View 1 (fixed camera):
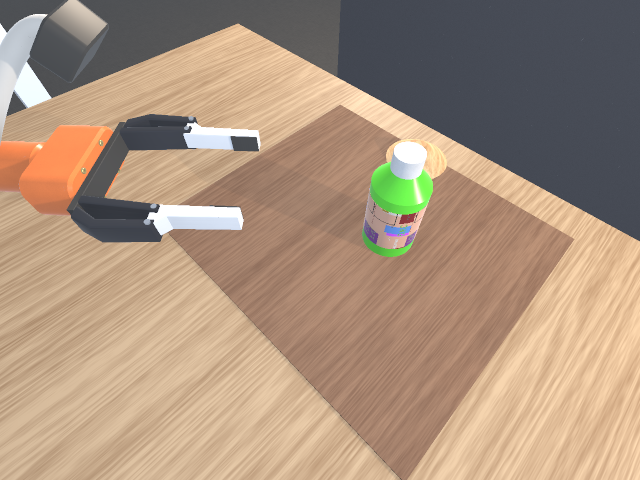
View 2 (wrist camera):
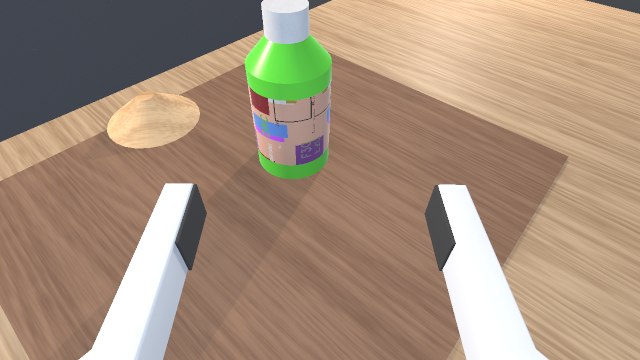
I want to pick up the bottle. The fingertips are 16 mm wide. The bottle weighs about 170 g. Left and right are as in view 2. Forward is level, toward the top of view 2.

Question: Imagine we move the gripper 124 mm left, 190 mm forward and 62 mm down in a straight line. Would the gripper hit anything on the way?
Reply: Yes
